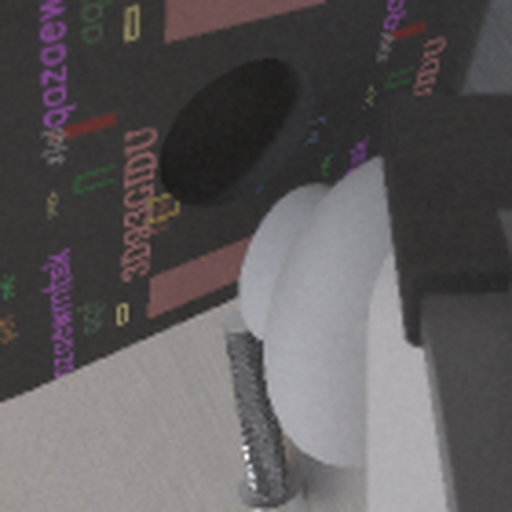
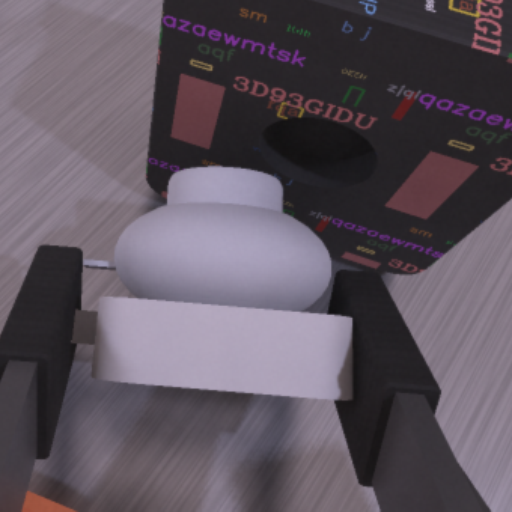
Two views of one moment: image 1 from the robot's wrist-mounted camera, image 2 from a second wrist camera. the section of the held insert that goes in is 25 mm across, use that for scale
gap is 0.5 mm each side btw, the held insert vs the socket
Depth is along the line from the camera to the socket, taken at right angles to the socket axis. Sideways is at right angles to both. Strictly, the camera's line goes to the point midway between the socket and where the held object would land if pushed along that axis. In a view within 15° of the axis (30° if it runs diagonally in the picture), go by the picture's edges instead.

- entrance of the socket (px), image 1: [239, 135]
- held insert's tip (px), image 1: [291, 259]
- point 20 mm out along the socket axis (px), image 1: [322, 224]
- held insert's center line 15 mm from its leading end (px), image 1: [373, 297]
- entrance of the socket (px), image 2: [316, 154]
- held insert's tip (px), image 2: [225, 181]
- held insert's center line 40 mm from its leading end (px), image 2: [215, 372]
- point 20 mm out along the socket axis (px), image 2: [297, 232]
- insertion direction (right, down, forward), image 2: [0.32, -0.80, 0.51]
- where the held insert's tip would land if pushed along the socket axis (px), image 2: [238, 140]
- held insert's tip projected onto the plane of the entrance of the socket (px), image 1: [250, 211]

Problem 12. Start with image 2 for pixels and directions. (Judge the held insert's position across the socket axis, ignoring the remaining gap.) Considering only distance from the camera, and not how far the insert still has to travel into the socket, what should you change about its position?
Move it closer to the camera

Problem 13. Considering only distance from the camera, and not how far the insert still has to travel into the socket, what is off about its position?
It is too far from the camera

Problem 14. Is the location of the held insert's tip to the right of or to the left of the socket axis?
left

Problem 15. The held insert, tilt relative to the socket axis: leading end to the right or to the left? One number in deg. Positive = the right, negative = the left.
-13

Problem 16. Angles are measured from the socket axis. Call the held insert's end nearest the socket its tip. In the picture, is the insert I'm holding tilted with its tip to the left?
Yes

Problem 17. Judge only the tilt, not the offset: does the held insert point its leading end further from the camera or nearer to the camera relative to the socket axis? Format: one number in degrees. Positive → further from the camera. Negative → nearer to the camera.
-16

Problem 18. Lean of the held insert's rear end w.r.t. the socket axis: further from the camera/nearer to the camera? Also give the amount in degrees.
further, 16°

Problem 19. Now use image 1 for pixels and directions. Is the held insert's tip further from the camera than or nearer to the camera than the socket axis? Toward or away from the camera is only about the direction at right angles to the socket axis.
further
